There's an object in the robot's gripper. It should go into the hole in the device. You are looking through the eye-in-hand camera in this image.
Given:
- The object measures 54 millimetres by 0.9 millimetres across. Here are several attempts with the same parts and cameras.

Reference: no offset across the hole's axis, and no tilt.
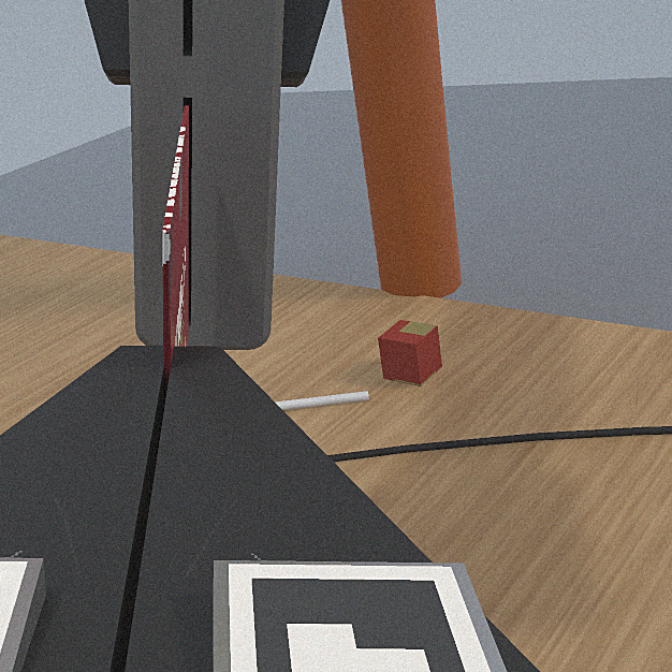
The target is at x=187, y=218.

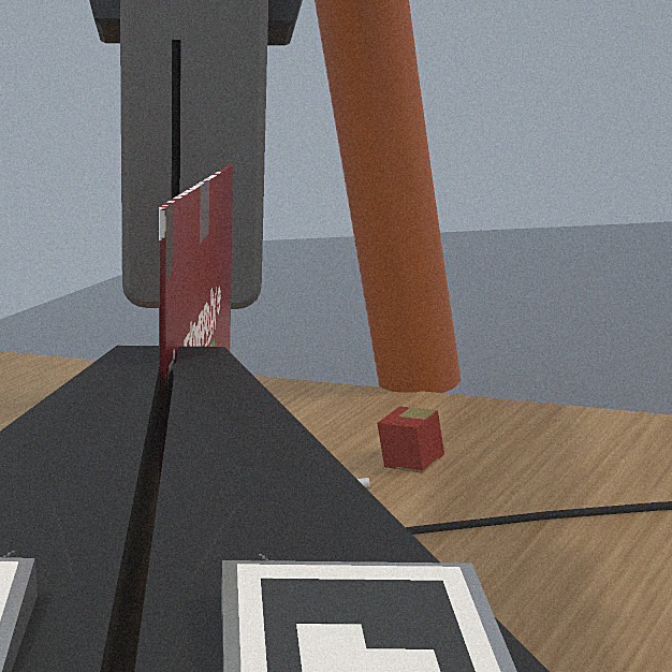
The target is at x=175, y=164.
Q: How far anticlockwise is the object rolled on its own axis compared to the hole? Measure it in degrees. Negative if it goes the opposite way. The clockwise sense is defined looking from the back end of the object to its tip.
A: 0

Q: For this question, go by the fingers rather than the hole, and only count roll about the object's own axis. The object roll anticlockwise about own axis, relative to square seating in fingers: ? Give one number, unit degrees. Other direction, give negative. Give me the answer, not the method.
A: 0

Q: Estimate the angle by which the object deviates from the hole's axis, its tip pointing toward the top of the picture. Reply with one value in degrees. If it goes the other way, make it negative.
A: 0

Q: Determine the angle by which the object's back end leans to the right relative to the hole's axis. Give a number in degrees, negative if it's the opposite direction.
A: -7

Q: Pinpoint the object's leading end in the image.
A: x=229, y=285

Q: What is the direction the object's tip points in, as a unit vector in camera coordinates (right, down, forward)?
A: [0.12, -0.19, 0.97]

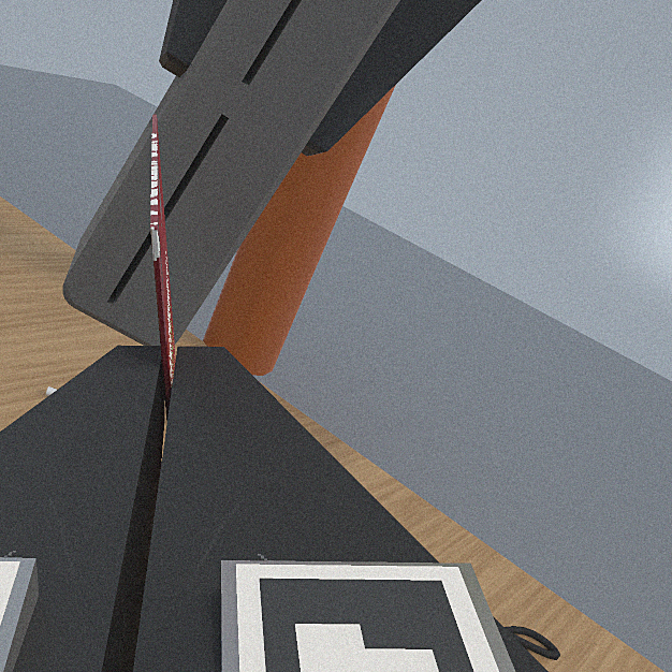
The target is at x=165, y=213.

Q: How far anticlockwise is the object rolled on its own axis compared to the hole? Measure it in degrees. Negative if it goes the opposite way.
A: 35

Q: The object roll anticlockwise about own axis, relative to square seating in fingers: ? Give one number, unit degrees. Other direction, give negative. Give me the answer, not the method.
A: 4

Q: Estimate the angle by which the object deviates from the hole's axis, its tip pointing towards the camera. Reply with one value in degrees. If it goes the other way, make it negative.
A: -1

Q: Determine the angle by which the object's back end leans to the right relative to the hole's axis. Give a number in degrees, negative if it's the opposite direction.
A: 2

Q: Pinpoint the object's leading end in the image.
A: x=164, y=236

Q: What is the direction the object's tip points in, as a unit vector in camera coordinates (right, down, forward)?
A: [-0.06, -0.34, 0.94]

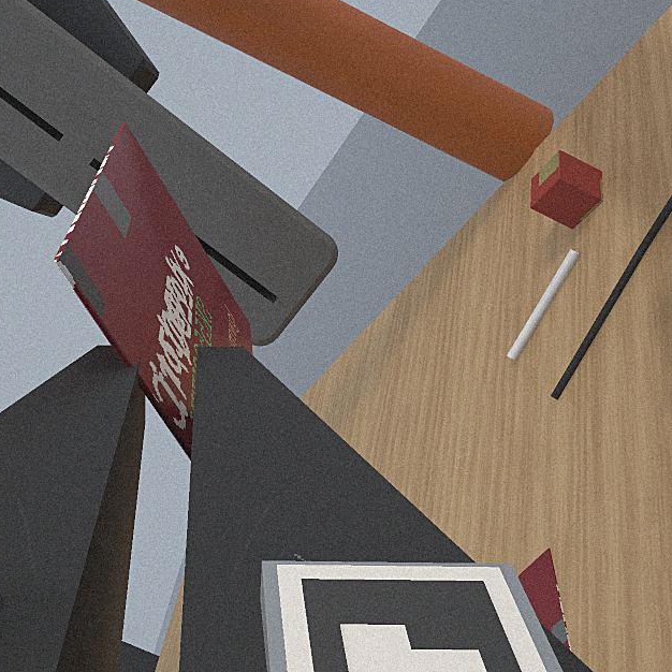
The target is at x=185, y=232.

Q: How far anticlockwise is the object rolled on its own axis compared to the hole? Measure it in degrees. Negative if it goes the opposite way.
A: -22

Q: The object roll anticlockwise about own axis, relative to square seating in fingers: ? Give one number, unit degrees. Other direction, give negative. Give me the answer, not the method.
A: 31

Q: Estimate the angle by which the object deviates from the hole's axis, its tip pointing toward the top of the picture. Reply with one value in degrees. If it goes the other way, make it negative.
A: 12

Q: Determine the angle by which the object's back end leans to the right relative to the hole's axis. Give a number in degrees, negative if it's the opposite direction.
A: -2

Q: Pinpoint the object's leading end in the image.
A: x=188, y=228

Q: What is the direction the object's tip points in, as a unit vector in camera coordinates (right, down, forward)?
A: [0.00, -0.36, 0.93]

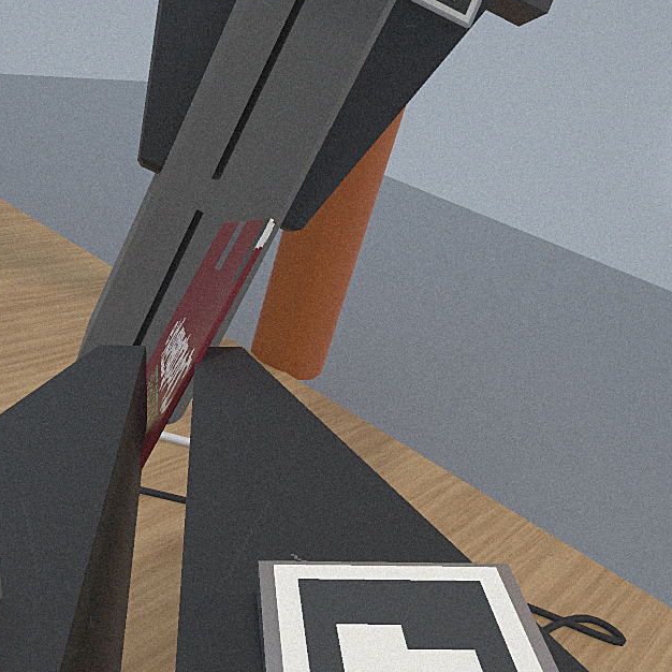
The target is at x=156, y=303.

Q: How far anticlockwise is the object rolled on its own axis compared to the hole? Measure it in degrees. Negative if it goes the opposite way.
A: -4

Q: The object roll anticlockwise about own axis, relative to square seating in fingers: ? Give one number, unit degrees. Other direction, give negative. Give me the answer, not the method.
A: -28

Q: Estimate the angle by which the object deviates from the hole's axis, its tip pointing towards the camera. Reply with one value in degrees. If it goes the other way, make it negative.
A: -18

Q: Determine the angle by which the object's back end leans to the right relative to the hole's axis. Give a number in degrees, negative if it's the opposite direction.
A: 1

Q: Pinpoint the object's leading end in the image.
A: x=167, y=328

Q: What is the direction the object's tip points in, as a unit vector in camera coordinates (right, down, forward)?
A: [-0.06, -0.06, 1.00]

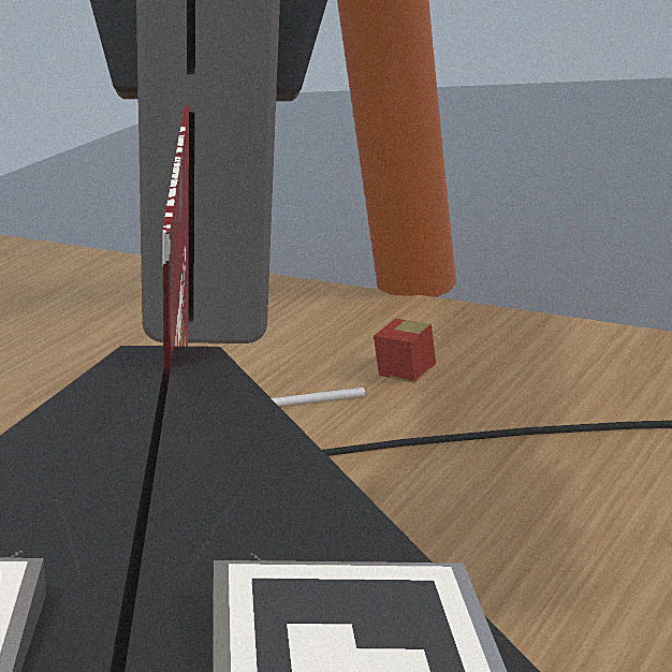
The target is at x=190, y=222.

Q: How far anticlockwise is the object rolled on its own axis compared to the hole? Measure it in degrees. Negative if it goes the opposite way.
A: 0

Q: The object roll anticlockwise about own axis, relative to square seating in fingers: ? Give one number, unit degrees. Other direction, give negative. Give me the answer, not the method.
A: 0

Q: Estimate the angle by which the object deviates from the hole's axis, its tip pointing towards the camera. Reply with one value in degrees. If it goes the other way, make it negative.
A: 0

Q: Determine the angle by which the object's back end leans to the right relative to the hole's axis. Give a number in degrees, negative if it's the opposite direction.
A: 0

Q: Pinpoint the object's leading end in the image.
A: x=186, y=228

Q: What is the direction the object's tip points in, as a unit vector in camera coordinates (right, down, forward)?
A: [0.00, -0.36, 0.93]

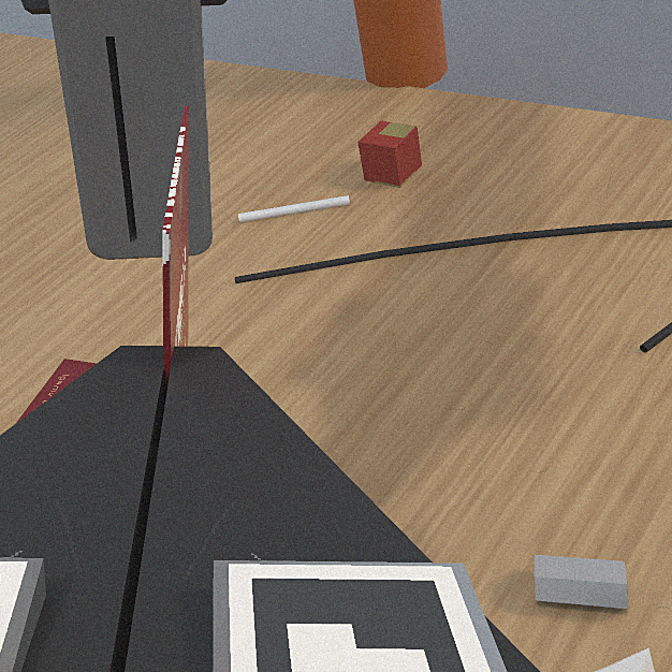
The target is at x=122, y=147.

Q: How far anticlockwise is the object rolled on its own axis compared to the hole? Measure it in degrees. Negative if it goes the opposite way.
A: -3

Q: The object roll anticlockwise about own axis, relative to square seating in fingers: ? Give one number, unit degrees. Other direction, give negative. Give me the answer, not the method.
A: 0

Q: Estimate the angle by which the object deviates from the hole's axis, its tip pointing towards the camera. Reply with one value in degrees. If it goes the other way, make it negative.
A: -15

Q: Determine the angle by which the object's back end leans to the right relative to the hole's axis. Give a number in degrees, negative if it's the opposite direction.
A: -3

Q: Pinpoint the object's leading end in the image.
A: x=186, y=228

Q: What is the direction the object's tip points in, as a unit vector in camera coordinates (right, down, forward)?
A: [0.00, -0.36, 0.93]

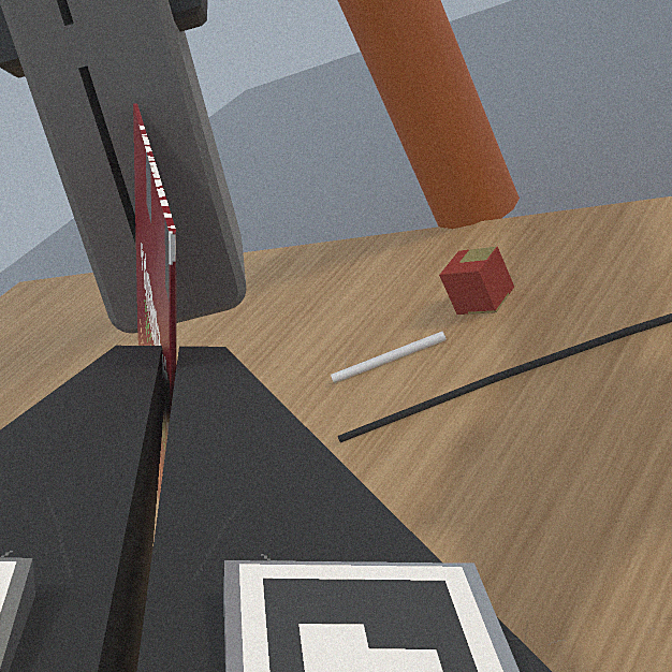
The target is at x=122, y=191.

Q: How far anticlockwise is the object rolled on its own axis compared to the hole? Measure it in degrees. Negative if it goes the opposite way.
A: -16

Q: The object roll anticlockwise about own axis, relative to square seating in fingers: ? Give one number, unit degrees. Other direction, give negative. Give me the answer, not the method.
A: 0

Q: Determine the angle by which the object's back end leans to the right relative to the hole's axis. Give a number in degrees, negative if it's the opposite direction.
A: 7

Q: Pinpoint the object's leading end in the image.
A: x=137, y=226

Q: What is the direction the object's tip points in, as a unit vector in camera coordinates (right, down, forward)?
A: [-0.13, -0.37, 0.92]
